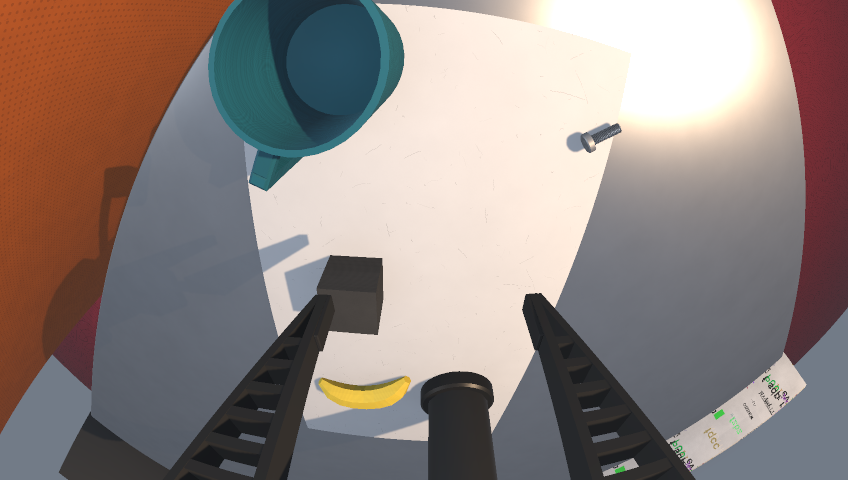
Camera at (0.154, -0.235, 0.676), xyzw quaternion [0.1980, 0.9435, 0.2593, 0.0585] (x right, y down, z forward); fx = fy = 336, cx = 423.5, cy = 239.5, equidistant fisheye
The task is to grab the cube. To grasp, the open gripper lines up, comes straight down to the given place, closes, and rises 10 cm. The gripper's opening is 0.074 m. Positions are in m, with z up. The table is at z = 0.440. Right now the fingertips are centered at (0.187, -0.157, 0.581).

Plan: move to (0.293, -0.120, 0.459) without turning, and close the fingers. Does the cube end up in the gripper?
No

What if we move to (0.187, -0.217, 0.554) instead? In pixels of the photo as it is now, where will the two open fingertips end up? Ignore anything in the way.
(274, 147) and (463, 139)

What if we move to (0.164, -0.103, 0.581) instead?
(441, 368) and (589, 358)
